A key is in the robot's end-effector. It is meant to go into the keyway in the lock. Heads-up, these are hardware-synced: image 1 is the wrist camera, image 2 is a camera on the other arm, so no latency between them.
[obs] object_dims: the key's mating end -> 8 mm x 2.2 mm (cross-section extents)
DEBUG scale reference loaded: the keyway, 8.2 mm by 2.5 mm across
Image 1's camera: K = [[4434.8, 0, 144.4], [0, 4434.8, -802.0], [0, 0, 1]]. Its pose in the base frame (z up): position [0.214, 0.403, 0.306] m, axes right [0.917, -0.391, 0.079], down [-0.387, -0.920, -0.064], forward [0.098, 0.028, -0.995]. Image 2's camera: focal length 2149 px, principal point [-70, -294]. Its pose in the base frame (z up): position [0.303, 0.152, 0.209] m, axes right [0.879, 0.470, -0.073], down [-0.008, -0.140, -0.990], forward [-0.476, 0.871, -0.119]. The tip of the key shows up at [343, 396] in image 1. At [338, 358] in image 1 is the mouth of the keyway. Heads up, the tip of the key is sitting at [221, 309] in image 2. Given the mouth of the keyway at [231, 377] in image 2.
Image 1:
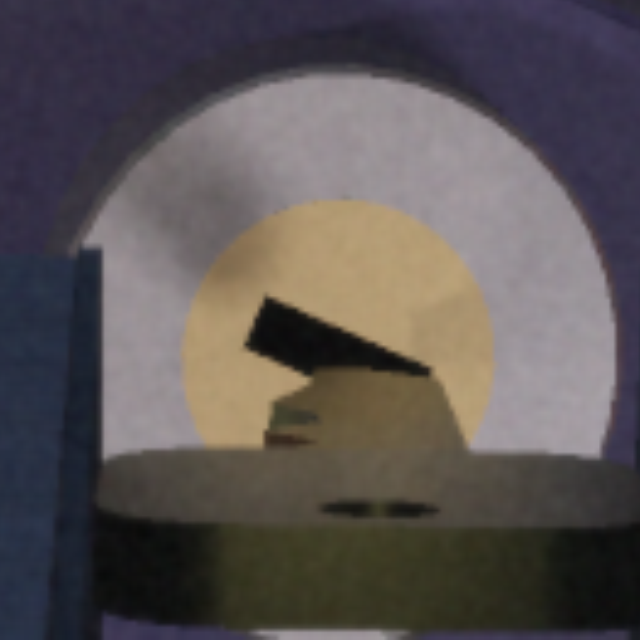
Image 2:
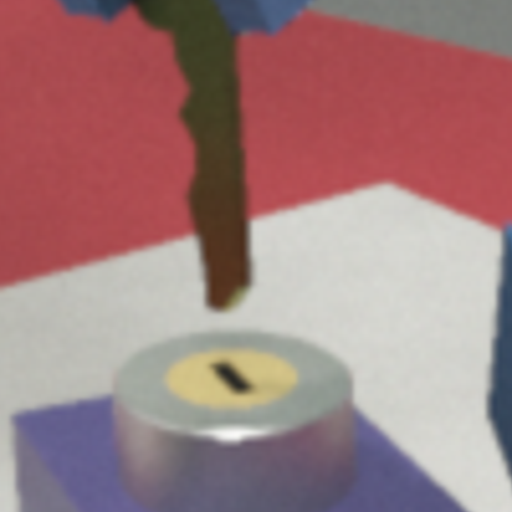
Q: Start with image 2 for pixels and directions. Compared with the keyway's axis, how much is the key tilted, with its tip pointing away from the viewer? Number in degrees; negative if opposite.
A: -7
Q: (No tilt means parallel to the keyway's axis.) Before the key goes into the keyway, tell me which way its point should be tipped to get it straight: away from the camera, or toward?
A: Away
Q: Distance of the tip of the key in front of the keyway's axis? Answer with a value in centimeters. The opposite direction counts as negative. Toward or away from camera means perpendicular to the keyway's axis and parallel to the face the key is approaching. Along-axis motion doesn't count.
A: -0.04
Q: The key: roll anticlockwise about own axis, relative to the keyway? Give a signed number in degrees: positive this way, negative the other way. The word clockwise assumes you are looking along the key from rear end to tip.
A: 23
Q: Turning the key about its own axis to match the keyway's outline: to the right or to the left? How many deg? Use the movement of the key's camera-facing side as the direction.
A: 23° left
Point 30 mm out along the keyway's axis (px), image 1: [436, 515]
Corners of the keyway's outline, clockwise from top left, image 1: [265, 294], [434, 369], [411, 422], [242, 347]
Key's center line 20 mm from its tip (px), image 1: [356, 459]
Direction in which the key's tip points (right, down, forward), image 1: [0.02, 0.15, 0.99]
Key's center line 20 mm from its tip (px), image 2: [208, 122]
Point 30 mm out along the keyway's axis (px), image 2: [215, 107]
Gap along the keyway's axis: 0.75 cm
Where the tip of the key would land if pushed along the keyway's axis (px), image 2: [225, 376]
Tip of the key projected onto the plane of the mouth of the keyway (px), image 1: [321, 361]
